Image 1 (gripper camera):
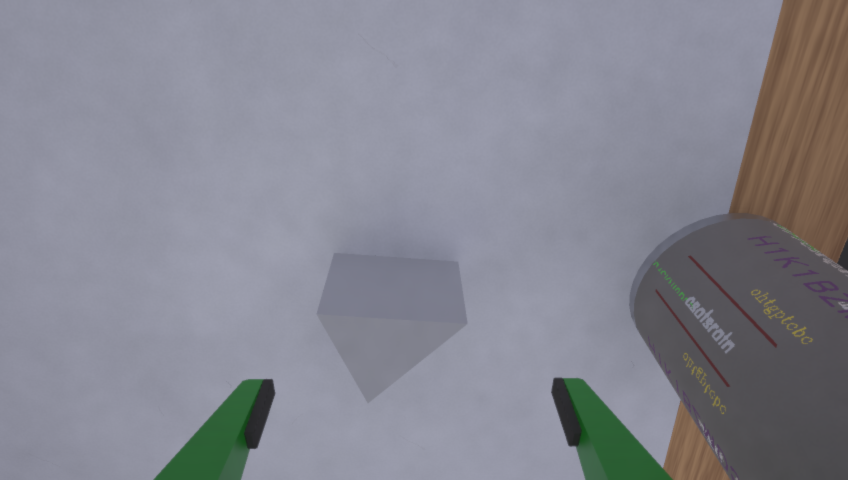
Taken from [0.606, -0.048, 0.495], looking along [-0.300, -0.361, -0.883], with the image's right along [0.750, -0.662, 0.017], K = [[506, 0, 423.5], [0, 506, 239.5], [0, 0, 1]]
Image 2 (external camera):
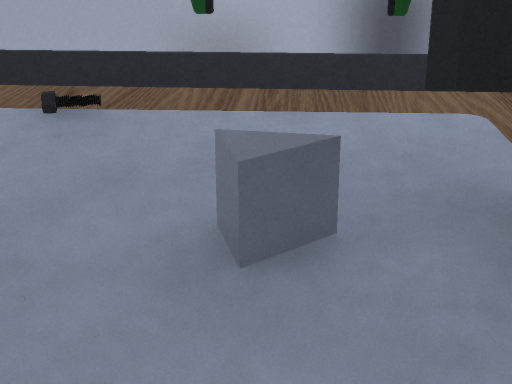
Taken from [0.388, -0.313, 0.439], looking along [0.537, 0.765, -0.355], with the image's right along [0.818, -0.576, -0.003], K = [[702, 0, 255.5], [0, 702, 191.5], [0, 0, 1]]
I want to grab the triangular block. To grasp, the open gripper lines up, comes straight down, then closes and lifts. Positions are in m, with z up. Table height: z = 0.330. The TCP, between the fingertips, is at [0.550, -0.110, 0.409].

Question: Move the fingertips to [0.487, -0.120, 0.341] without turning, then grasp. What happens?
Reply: A finger catches its edge, and pushes it aside.
